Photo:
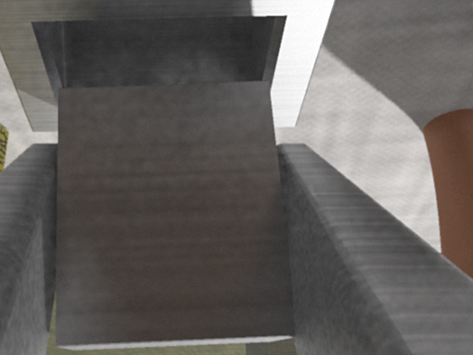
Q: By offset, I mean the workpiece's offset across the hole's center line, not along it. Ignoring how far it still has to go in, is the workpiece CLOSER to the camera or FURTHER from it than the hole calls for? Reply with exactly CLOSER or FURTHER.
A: FURTHER
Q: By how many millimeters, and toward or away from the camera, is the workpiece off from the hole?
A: 4.0 mm away from the camera.
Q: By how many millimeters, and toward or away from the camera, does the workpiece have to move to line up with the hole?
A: 4.0 mm toward the camera.
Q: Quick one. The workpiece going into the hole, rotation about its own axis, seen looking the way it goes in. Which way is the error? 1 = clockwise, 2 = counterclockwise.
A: 1
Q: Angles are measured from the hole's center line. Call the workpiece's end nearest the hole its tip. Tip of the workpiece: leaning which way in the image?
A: Left
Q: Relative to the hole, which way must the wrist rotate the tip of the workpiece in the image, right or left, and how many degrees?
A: Right, 2 degrees
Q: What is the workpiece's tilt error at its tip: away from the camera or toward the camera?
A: The tip is off by 11° toward the camera.
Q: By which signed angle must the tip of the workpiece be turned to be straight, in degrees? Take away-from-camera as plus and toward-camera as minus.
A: +11°
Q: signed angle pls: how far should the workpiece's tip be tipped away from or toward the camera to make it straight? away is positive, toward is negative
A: +11°
